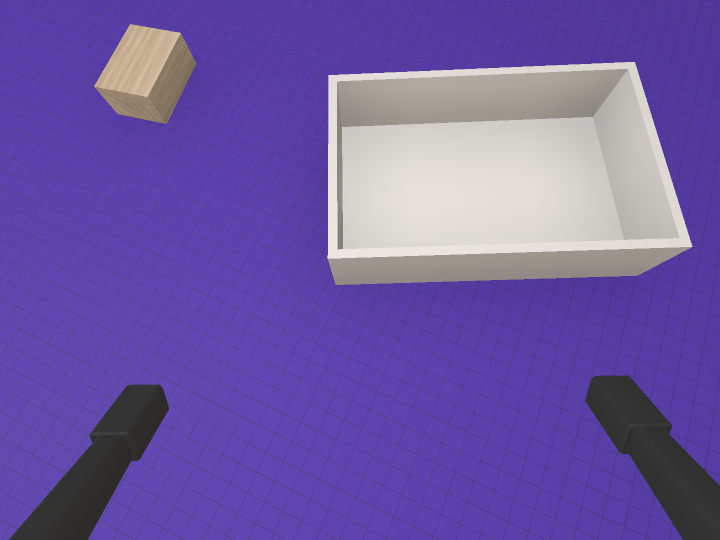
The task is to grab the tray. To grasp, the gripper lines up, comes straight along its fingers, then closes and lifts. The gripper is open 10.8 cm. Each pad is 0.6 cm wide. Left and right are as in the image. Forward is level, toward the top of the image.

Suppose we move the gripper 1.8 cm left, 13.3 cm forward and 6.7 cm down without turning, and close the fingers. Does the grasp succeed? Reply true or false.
true
